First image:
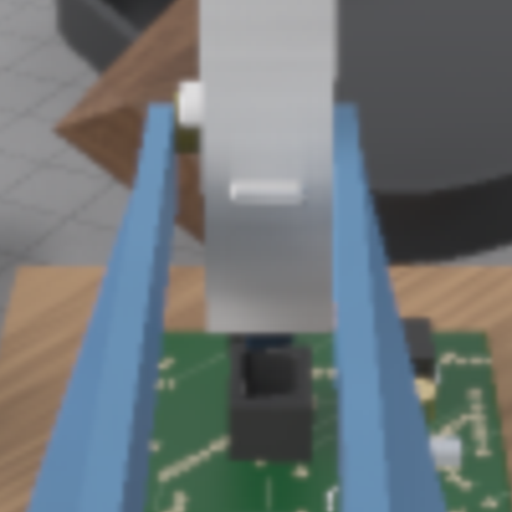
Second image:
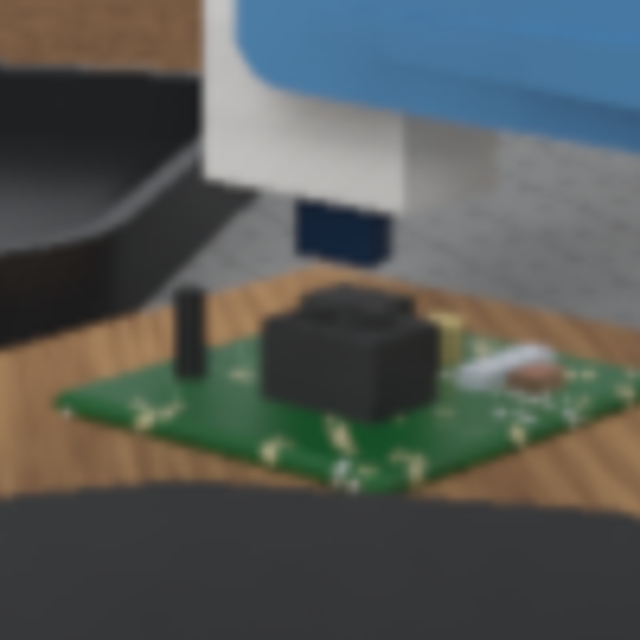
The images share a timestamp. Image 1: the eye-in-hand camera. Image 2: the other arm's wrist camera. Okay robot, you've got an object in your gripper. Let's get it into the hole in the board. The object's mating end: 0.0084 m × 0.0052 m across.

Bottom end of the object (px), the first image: [270, 330]
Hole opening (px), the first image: [271, 372]
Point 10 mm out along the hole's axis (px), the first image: [270, 292]
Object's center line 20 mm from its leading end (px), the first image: [269, 161]
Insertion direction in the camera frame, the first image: [0.00, 0.90, 0.45]
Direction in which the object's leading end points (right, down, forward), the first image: [0.00, 0.89, 0.45]
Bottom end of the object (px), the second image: [348, 257]
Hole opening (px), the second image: [350, 317]
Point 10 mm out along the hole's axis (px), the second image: [352, 200]
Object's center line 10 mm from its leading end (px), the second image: [350, 139]
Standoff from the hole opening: 5 mm
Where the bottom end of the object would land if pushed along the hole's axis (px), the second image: [347, 316]
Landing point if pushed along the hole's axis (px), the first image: [271, 371]
